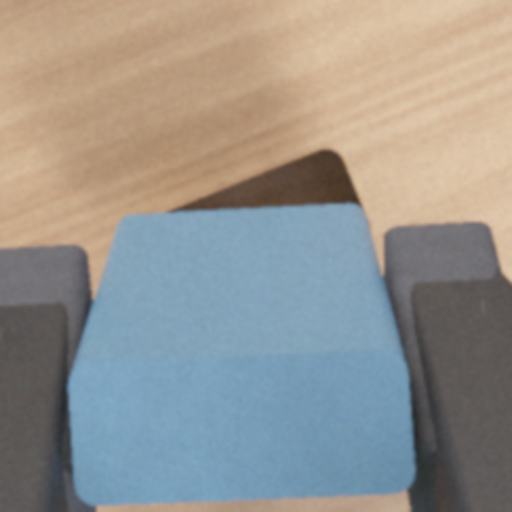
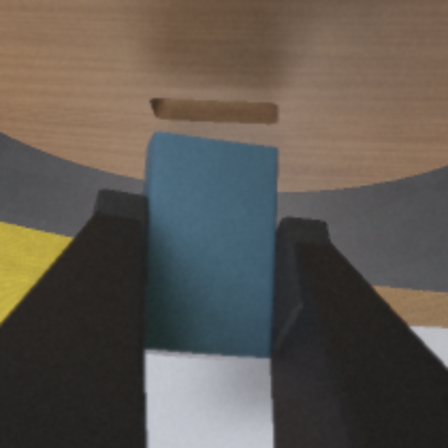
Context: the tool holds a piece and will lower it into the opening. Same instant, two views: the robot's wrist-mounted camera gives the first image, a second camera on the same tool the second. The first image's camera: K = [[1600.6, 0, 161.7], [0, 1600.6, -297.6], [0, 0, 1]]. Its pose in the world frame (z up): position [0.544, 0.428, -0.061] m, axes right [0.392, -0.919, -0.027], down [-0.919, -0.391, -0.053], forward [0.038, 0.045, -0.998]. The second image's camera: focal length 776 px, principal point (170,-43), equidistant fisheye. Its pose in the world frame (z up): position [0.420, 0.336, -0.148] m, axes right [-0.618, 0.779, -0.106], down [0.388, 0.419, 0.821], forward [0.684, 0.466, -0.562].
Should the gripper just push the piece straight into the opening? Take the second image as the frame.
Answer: No. Turn the piece 19° counterclockwise, as seen from its back end. Then slide it straight in.
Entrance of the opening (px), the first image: (242,238)
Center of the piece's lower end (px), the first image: (243,261)
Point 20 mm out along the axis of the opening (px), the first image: (249,317)
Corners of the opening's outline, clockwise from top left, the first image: (108,235), (337,142), (377,242), (148,335)
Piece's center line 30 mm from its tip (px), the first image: (240,406)
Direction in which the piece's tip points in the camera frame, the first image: [0.06, 0.05, 1.00]
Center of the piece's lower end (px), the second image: (212,148)
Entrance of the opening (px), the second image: (214,111)
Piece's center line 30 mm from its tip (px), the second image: (200,335)
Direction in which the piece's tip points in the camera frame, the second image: [0.08, -0.83, 0.56]
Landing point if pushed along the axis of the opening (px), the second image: (215,111)
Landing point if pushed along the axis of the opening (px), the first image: (241,239)
